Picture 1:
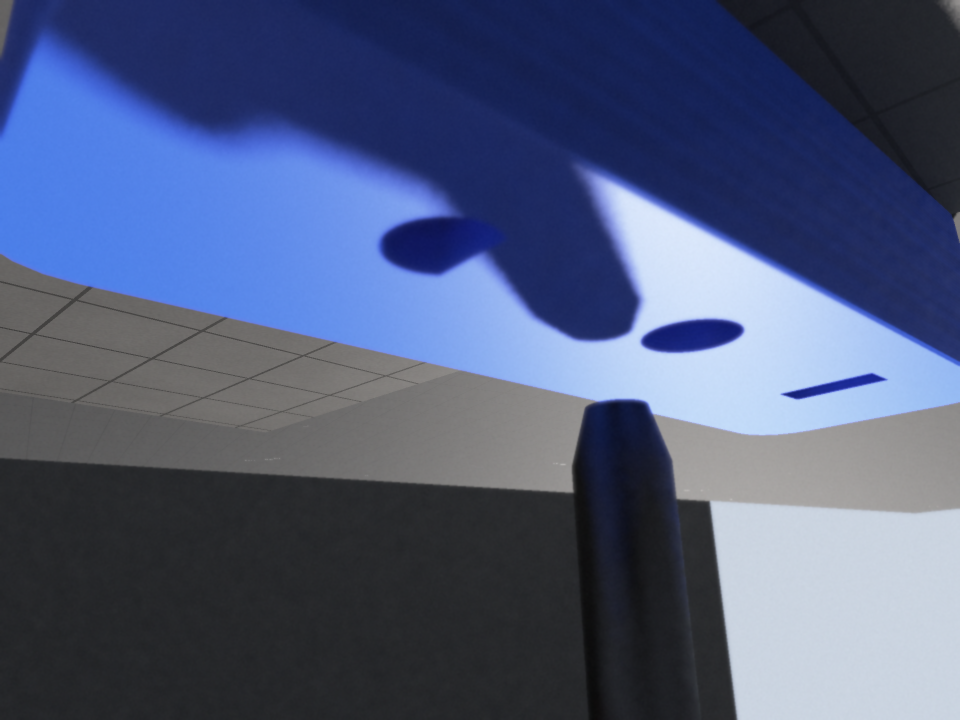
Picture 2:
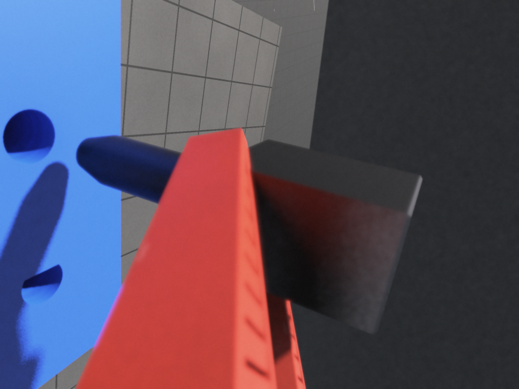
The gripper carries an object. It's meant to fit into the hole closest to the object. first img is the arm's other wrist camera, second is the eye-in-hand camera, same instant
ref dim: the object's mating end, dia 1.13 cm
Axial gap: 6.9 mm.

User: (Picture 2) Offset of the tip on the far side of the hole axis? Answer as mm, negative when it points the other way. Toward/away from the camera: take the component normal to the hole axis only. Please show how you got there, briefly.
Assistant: Picture 2: tip at [89, 153], hole at [30, 136]
Picture 1: tip at [616, 406], hole at [691, 336]
Let g be the gap along the axis, d the offset away from picture 2's camera, and s the offset downward in picture 2
s ≈ -0.3 mm
In picture 2 it looks 11.7 mm out along the axis: 0.61 g + 0.8 d = 11.7
In picture 1 it looks 7.0 mm out along the axis: 0.95 g + 0.04 d - 0.32 s = 7.0
Solving: g = 6.9 mm, d = 9.4 mm
Answer: +9.4
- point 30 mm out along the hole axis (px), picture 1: [726, 615]
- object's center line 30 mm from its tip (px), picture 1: [641, 687]
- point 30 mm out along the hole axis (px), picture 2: [143, 172]
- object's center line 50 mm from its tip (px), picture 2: [297, 217]
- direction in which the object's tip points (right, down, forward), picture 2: [-0.89, -0.26, 0.37]
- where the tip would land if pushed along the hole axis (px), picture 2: [67, 146]
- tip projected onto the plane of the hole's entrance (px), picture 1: [611, 350]
